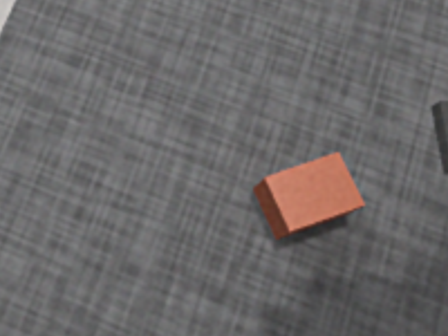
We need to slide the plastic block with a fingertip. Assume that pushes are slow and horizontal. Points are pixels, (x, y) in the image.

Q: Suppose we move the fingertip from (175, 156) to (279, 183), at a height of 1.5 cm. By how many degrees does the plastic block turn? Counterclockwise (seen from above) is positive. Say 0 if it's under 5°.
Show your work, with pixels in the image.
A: In the image, it goes mostly right.
The center of mass is at (307, 196). Projected to the push's height, it's at (311, 193).
The push's line passes through the center of mass.
Pushing right, through the center of mass, slides it with almost no turn.
Answer: 0
